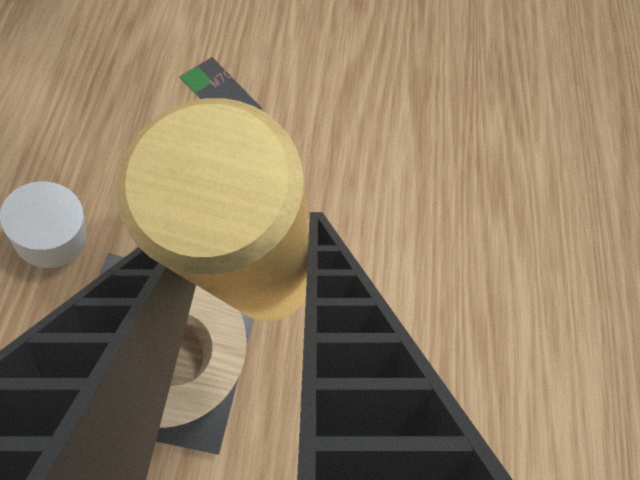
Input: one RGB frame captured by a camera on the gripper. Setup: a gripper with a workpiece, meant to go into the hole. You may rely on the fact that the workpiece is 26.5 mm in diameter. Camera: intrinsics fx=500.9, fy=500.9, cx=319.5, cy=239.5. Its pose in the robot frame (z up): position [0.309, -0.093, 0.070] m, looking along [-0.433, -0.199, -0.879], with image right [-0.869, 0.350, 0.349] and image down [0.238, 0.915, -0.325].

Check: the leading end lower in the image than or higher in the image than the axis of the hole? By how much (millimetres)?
higher, 10 mm
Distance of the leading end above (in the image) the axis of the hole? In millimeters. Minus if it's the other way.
10
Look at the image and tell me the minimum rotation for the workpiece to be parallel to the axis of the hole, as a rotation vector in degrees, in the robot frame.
[-1, -21, 0]
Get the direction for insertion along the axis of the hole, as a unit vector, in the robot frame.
[0.00, 0.00, -1.00]
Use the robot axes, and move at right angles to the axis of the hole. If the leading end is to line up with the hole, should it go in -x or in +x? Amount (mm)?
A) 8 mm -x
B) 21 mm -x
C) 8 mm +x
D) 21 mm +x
D
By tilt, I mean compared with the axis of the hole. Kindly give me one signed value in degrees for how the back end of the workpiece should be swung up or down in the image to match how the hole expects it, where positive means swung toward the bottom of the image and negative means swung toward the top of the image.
-6.8°
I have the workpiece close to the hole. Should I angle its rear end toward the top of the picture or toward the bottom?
Top
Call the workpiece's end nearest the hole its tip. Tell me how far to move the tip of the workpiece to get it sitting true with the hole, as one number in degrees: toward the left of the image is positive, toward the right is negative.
20.3°
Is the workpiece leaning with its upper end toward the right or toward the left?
Its upper end is leaning toward the left.
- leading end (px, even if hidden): (269, 277)
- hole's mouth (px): (176, 348)
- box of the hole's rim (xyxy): [137, 312, 212, 385]
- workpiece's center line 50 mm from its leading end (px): (245, 239)
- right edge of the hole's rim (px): (212, 350)
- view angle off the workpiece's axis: 10.8°
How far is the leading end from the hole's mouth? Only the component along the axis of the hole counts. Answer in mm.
Can't tell exactly from nearly end-on: about 78 to 103 mm. A side view would settle it.
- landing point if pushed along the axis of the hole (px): (219, 327)
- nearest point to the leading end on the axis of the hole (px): (205, 306)
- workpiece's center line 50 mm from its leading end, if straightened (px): (328, 218)
